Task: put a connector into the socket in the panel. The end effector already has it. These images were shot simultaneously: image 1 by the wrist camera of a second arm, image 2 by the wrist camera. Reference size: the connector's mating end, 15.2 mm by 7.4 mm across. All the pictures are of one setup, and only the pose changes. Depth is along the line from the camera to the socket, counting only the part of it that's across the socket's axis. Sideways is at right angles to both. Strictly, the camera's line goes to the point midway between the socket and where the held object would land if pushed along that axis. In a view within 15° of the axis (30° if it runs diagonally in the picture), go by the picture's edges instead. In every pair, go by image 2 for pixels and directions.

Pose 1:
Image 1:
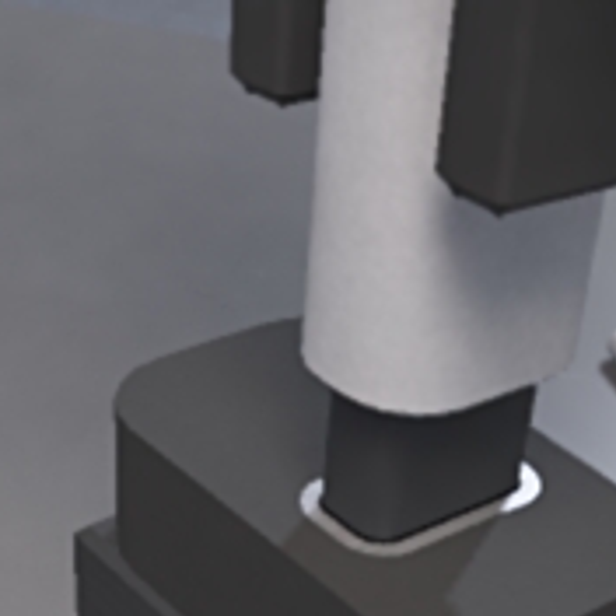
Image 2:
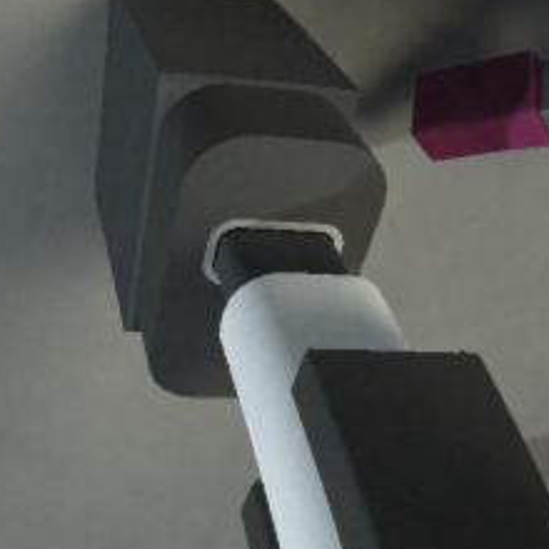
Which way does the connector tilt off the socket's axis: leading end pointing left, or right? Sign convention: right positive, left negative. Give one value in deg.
0
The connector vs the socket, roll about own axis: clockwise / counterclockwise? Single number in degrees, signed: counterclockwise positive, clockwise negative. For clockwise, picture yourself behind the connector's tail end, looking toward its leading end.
0
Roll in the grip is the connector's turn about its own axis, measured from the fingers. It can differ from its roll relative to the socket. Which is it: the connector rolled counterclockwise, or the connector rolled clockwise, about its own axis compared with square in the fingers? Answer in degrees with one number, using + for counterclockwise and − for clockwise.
0
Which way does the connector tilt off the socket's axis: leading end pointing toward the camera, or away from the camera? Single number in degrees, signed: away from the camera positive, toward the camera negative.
0
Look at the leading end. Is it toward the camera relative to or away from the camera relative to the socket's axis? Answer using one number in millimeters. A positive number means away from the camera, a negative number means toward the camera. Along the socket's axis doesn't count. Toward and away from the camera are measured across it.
0
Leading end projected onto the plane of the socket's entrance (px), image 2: [274, 254]

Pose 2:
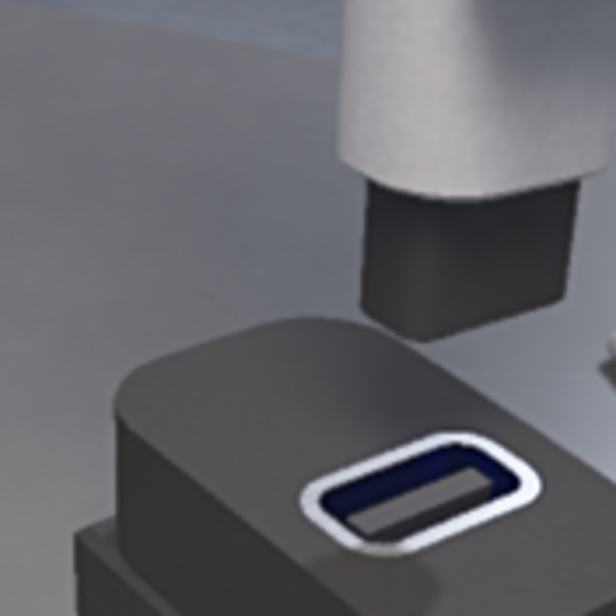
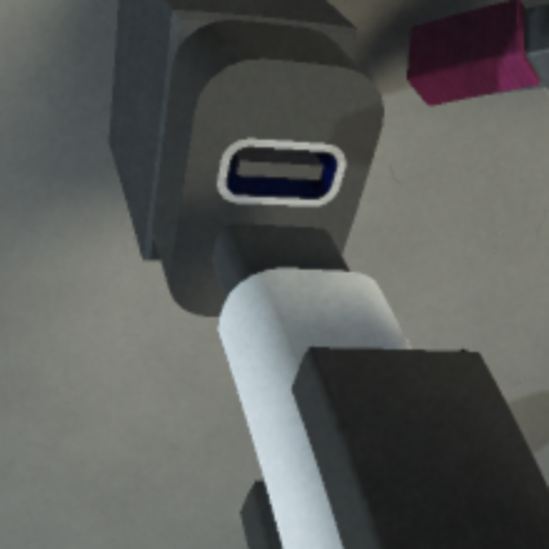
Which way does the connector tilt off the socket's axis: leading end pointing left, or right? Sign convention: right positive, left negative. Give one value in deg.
0
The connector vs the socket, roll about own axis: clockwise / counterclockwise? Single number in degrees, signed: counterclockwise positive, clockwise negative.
-2
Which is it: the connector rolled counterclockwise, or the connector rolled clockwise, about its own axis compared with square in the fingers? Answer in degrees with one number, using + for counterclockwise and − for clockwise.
-1
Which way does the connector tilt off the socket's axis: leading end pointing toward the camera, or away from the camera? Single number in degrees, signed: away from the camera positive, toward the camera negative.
-2
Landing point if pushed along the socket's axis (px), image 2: [244, 191]

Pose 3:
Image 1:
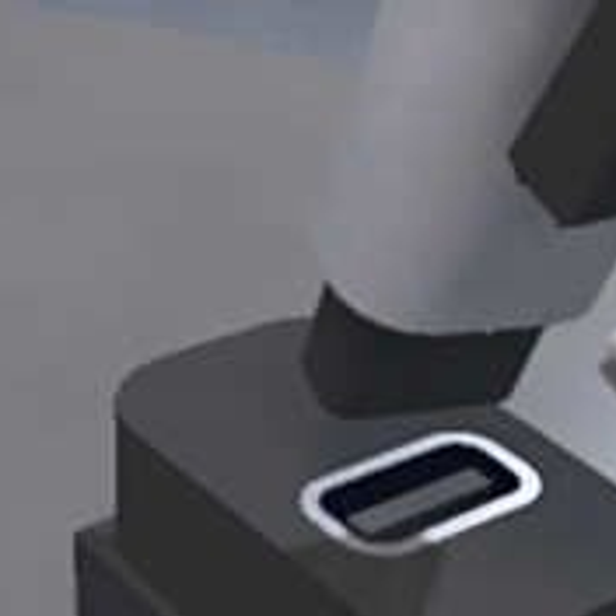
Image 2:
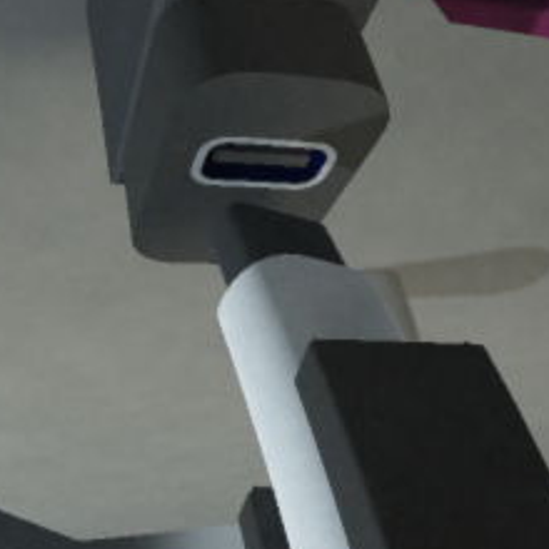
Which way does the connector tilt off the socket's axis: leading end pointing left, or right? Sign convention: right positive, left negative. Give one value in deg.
-10
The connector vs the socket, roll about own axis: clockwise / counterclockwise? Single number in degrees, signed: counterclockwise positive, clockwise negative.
-16
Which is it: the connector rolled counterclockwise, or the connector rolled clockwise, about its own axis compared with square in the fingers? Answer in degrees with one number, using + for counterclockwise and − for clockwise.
-15
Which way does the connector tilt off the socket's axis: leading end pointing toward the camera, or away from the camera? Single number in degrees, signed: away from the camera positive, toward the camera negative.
16
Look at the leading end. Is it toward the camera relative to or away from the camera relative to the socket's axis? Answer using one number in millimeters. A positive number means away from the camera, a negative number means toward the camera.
3
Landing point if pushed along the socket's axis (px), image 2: [256, 177]

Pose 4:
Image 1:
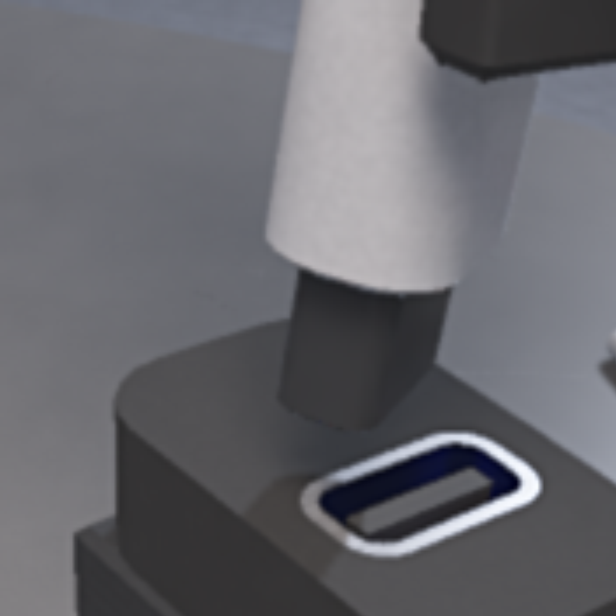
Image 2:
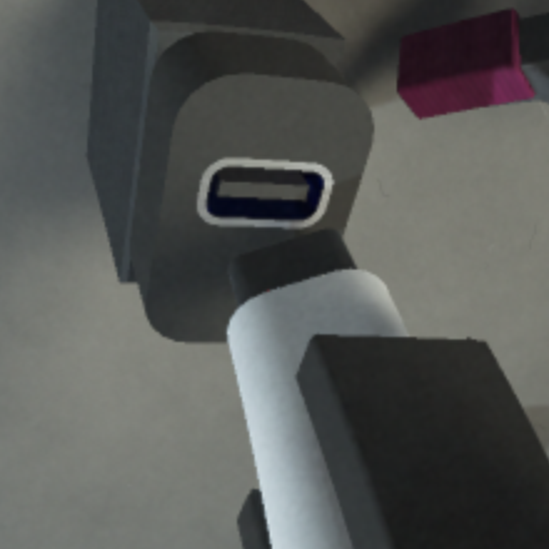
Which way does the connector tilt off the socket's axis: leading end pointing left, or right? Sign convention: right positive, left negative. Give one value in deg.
3
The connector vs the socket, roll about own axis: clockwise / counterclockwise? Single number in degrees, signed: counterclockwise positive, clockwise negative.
27
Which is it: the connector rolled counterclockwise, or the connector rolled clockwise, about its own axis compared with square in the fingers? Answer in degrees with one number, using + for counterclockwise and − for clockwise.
27
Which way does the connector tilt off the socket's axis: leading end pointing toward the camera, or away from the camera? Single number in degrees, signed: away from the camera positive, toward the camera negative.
4
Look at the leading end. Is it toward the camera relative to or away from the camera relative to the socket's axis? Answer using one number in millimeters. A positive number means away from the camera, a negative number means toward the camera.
6
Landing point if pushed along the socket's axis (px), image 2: [271, 230]

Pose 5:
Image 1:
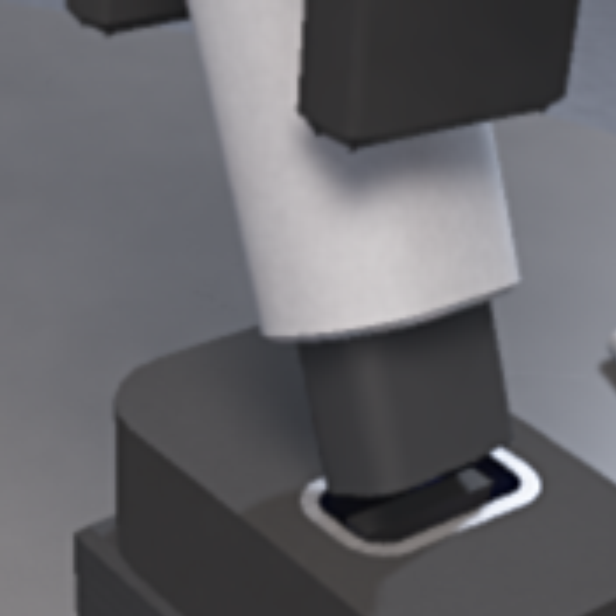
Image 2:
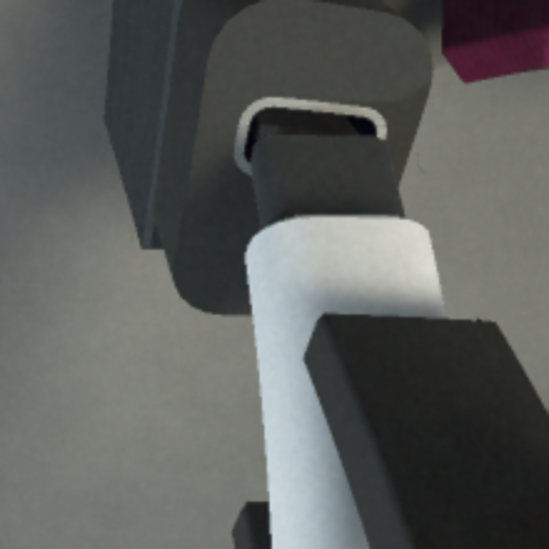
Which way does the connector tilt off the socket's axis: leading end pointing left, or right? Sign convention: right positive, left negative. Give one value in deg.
18
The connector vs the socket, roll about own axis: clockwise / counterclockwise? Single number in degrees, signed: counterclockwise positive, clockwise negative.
9
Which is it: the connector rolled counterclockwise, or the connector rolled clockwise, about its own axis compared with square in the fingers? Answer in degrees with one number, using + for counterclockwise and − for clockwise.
9
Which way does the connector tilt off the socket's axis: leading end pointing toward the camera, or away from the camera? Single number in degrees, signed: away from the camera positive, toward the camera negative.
-19
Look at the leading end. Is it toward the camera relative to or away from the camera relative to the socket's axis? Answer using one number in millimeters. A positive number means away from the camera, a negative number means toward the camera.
0
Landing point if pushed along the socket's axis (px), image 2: [312, 143]

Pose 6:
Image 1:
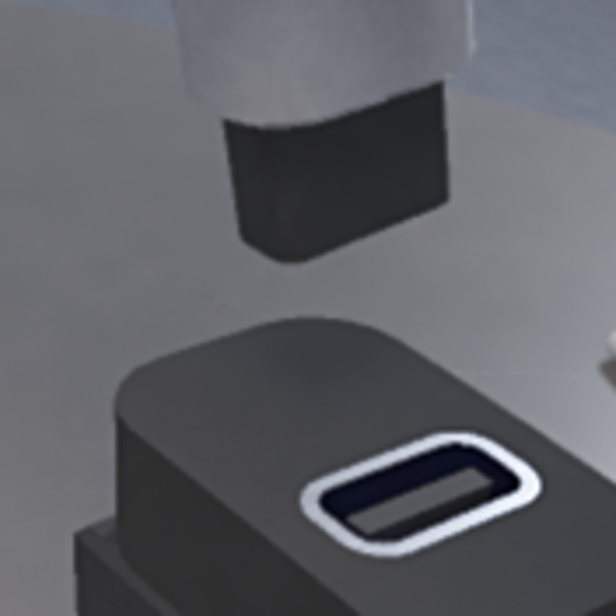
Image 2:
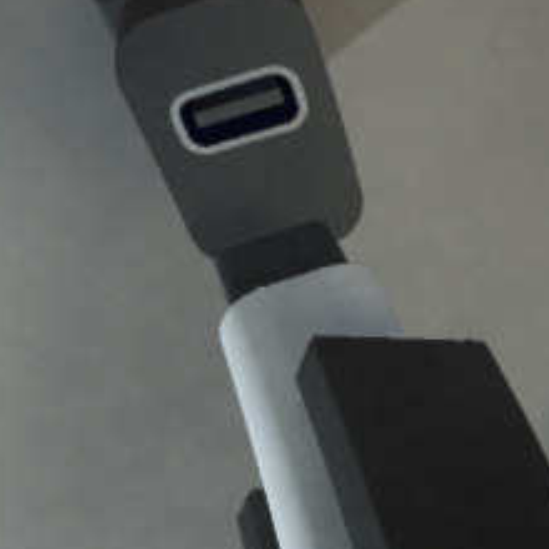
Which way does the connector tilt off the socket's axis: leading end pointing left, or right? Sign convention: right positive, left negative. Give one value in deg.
-10
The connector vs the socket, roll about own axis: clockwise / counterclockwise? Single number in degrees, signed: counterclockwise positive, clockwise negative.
-4
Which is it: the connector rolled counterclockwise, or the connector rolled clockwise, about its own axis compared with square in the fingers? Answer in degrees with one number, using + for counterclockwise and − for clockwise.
25
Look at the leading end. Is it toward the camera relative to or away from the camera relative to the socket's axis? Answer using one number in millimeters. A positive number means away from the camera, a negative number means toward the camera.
12
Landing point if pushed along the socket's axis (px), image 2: [260, 180]
